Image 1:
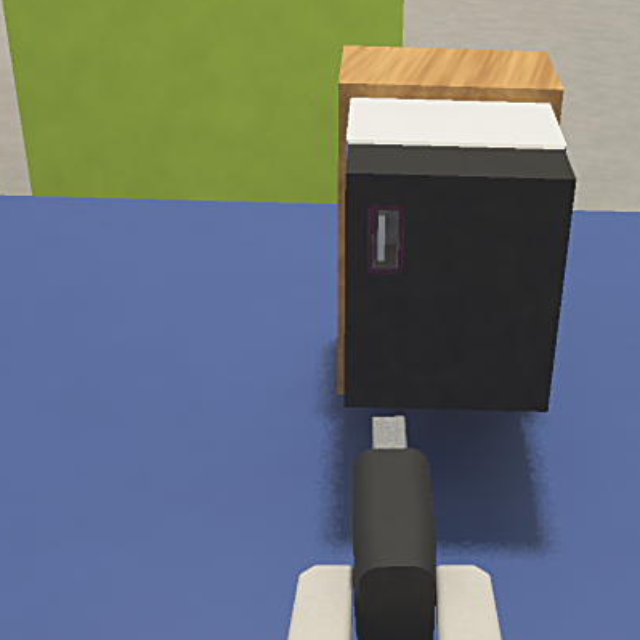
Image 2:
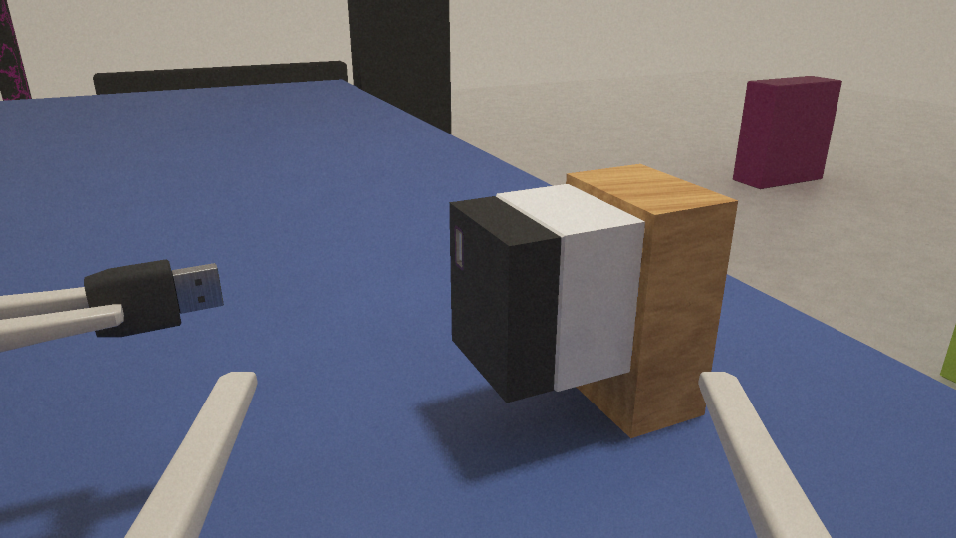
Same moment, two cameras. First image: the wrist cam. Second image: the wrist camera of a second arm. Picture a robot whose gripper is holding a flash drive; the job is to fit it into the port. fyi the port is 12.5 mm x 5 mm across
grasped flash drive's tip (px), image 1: (388, 452)
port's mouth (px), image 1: (385, 240)
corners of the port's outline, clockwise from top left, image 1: (373, 209), (399, 210), (397, 269), (372, 268)
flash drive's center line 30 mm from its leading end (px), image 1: (395, 601)
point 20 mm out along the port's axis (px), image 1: (385, 284)
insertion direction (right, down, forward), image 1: [0.00, -0.53, 0.85]
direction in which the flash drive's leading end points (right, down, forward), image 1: [-0.03, -0.53, 0.85]
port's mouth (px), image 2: (459, 248)
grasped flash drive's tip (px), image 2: (220, 284)
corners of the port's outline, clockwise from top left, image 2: (456, 228), (462, 233), (462, 267), (456, 262)
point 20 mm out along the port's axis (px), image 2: (402, 257)
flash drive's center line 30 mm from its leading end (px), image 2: (104, 304)
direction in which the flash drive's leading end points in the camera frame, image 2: [0.89, -0.18, 0.41]
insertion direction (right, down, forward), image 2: [0.91, -0.17, 0.38]
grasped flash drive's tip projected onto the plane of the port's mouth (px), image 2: (460, 244)
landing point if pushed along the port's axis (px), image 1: (390, 231)
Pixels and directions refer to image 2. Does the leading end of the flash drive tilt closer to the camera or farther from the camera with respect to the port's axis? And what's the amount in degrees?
farther, 2°
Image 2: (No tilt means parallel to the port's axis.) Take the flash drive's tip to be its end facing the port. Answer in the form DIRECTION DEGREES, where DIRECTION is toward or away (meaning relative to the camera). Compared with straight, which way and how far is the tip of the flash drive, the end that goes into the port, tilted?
away 2
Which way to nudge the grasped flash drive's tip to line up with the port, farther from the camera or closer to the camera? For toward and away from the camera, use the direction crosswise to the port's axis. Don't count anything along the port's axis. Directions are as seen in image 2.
farther
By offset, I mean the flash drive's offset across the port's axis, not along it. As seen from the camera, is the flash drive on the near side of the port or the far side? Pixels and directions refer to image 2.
near
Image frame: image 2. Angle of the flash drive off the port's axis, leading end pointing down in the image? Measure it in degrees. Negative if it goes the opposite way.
-1
